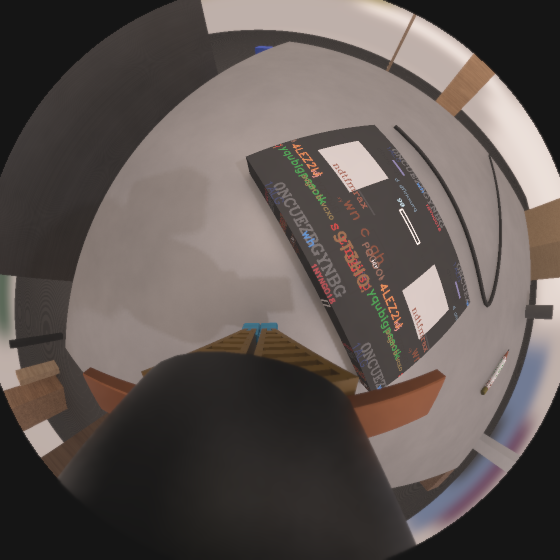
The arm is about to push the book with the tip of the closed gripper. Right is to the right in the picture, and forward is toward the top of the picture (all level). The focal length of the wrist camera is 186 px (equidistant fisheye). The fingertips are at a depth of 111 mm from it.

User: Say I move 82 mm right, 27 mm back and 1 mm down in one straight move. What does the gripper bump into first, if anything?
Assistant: The book

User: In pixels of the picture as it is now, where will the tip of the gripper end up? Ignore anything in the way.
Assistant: (378, 359)
